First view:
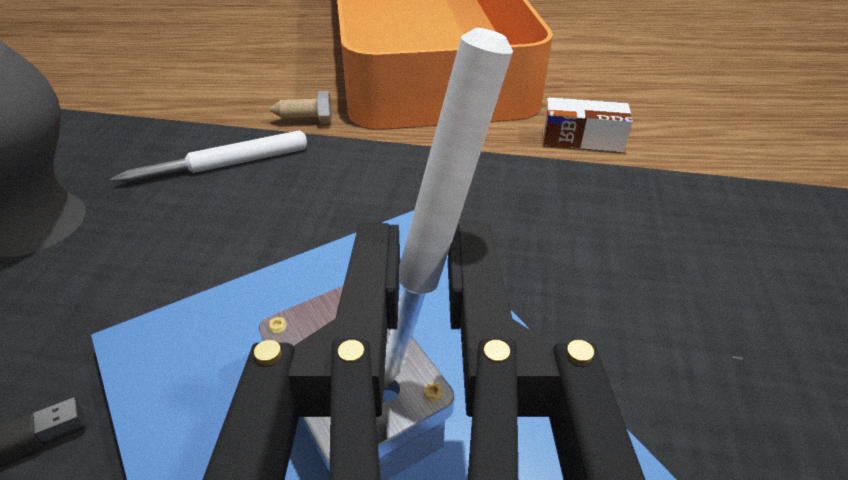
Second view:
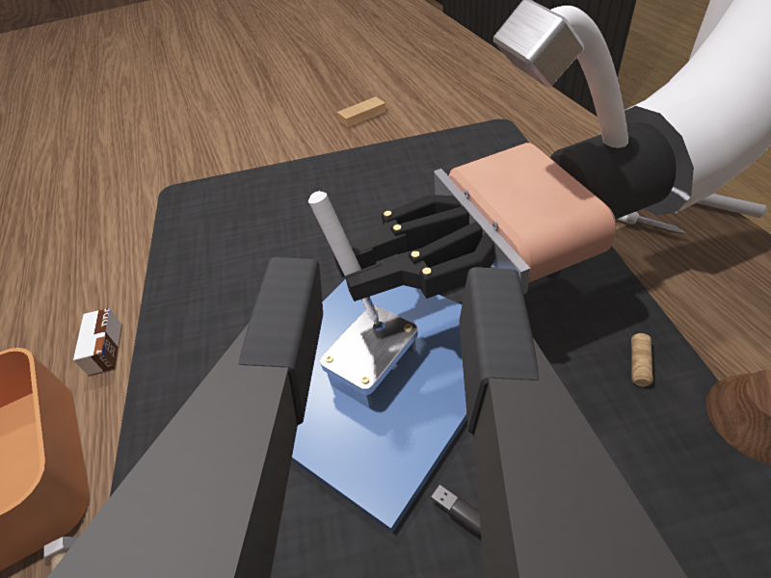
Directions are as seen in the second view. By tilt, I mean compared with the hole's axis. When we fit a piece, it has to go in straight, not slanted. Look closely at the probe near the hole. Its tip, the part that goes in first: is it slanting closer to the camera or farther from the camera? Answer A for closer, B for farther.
A
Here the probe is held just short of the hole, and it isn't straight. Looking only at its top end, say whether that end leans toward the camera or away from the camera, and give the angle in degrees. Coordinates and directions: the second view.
Away from the camera, 11°
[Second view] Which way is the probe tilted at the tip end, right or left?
Right
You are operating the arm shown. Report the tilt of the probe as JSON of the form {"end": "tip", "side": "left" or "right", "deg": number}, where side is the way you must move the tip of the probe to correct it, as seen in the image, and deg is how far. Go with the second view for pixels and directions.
{"end": "tip", "side": "left", "deg": 12}
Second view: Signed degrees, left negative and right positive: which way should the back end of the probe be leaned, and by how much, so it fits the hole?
+12°
